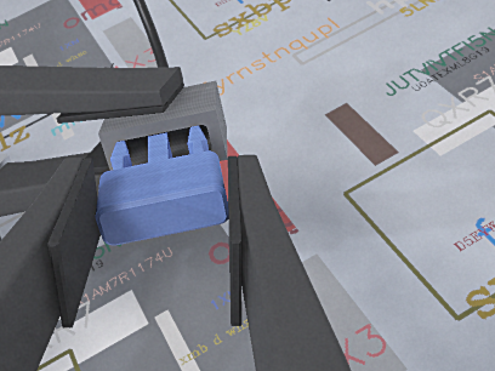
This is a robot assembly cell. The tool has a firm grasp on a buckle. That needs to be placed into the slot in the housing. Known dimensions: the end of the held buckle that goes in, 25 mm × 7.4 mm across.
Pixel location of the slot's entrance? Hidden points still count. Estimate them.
[163, 146]
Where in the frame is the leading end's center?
[160, 146]
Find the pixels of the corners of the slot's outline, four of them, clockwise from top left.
[113, 142], [206, 123], [213, 151], [122, 169]
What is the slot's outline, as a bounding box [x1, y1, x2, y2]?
[113, 123, 213, 169]
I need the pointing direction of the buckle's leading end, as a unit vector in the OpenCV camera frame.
[-0.09, -0.50, 0.86]
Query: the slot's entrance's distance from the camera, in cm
17.6 cm
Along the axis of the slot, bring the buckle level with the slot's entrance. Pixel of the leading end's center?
[161, 140]
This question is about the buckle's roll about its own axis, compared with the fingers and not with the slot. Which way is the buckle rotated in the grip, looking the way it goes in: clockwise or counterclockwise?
counterclockwise
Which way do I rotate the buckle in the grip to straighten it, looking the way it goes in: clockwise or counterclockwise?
clockwise
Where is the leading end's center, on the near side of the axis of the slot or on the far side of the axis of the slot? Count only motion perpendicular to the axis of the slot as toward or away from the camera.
Near side
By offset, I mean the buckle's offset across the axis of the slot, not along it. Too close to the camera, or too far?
Too close.
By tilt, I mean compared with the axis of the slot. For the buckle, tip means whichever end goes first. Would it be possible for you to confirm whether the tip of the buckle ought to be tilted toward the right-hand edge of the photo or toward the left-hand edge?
It ought to be tilted toward the right-hand edge.
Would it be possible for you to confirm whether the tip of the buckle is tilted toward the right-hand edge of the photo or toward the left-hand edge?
It is tilted toward the left-hand edge.
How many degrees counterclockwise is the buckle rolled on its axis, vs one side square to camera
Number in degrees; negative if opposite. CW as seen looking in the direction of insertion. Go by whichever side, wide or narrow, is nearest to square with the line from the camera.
10.5
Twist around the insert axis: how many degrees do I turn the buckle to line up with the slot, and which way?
2.1°, counterclockwise
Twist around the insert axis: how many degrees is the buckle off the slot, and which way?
2.1°, clockwise
